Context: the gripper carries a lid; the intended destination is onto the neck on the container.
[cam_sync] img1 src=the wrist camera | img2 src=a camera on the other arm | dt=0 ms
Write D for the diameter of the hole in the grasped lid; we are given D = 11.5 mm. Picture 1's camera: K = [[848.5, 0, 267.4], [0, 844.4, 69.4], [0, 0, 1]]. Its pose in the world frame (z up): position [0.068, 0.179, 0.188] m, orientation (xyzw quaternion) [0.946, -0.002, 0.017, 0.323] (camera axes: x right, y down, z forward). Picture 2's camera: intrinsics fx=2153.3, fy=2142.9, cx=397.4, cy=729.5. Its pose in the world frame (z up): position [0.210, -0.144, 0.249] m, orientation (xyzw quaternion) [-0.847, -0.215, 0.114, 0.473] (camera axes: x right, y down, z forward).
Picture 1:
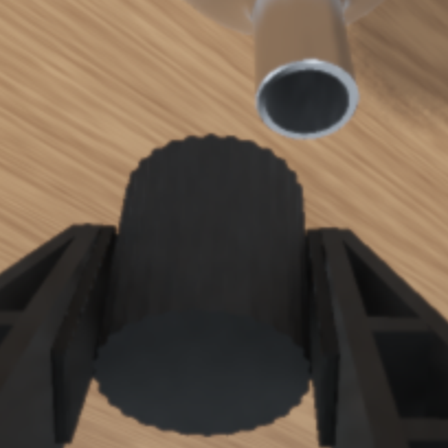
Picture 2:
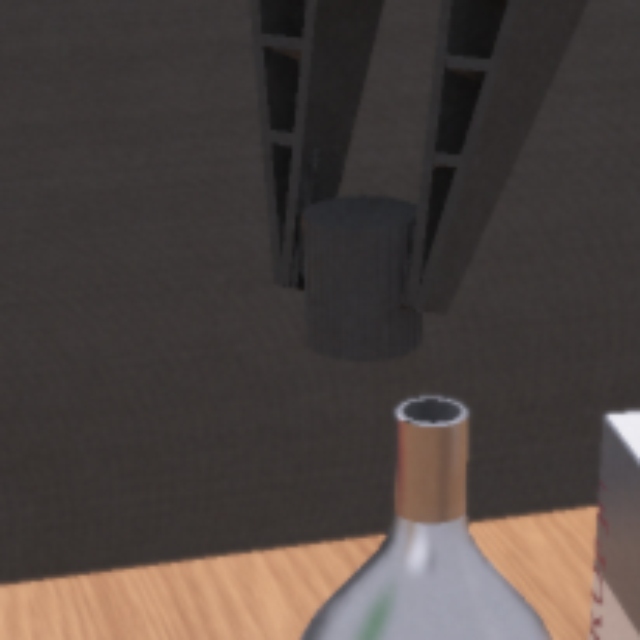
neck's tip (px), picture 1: (307, 102)
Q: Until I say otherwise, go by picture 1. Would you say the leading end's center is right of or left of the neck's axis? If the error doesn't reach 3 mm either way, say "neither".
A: left
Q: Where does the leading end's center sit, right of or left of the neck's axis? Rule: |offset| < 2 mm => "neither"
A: left
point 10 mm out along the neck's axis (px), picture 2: (433, 348)
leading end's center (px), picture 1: (214, 200)
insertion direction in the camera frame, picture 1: [-0.03, -0.61, 0.79]
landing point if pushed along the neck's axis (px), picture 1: (216, 129)
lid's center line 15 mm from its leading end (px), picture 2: (362, 242)
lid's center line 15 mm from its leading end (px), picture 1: (205, 331)
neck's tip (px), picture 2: (432, 410)
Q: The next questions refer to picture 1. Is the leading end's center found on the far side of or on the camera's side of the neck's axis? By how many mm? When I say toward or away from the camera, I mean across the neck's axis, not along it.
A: far side, 3.2 mm
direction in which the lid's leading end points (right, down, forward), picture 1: [0.00, -0.60, 0.80]
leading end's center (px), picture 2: (364, 341)
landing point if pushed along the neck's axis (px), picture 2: (364, 406)
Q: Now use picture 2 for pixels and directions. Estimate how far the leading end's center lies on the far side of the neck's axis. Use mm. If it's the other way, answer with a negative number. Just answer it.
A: 1.4
